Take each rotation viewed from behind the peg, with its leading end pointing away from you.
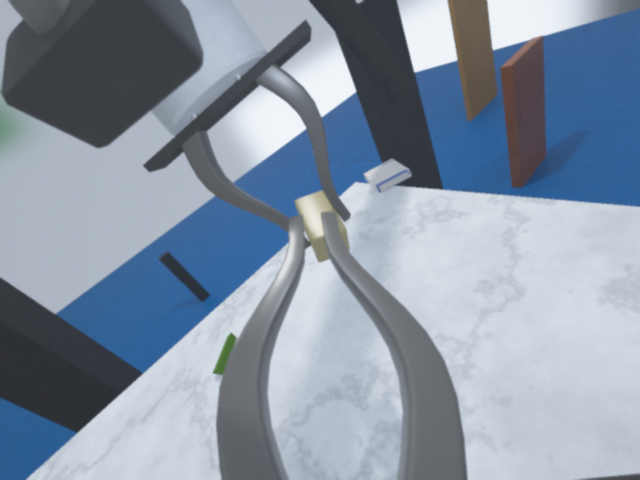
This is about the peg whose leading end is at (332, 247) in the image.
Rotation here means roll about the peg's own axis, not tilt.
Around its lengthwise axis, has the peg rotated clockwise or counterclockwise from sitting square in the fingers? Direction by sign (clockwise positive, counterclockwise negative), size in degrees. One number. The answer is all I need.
-21
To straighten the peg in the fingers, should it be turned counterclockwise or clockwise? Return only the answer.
clockwise
